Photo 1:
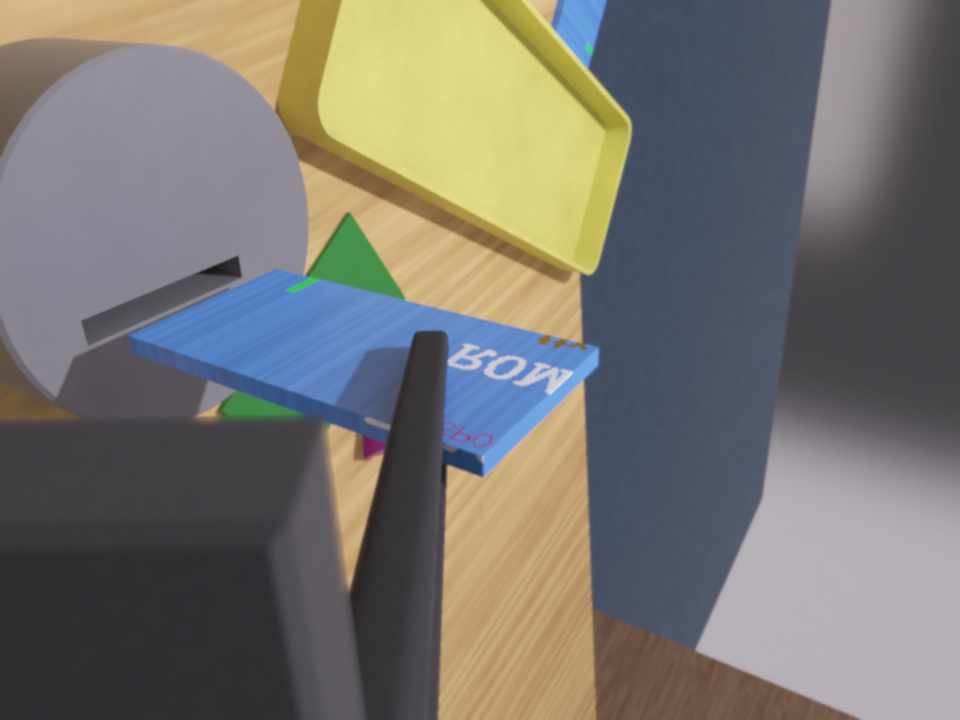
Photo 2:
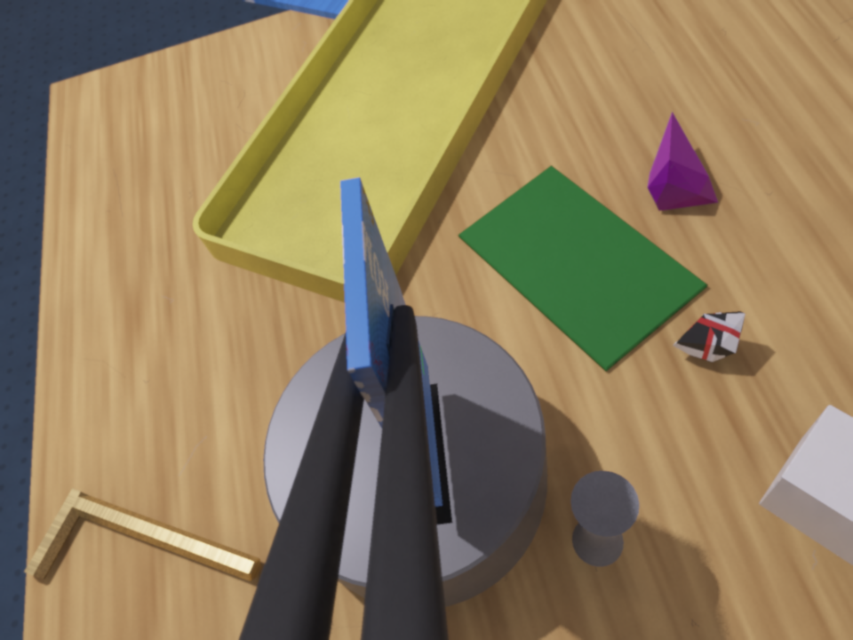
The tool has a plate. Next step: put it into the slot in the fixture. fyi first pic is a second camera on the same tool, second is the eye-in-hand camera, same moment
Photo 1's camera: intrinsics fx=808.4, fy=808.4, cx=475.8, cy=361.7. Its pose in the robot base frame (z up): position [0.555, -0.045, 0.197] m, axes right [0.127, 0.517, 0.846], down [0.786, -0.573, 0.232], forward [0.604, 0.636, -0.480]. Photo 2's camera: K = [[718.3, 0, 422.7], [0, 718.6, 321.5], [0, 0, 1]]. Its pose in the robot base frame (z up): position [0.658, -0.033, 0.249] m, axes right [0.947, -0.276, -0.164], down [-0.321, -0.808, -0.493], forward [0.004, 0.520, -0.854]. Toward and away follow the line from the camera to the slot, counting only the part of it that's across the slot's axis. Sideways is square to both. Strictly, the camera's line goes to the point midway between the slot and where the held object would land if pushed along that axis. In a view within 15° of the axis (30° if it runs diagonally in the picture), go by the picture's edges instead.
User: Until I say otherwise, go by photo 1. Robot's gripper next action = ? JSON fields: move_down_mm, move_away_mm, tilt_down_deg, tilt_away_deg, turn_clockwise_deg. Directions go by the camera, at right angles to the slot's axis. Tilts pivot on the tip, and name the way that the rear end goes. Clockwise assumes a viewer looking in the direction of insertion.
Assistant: {"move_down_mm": 0.3, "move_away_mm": -0.5, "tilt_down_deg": 0, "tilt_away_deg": 0, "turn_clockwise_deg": 0}
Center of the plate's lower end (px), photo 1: [209, 307]
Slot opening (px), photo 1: [169, 297]
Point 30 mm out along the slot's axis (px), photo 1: [259, 323]
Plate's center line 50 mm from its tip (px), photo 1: [379, 357]
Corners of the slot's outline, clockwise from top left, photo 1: [80, 320], [238, 255], [242, 277], [88, 346]
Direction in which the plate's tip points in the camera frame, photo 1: [-0.85, -0.23, 0.48]
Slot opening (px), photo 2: [434, 450]
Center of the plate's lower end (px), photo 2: [427, 433]
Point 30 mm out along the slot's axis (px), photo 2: [418, 413]
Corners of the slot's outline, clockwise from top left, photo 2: [418, 386], [437, 383], [452, 523], [431, 525]
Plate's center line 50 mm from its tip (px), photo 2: [394, 356]
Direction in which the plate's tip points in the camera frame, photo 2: [0.16, 0.49, 0.86]
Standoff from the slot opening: 13.3 mm
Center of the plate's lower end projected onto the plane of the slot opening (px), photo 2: [434, 449]
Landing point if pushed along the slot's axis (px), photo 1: [171, 296]
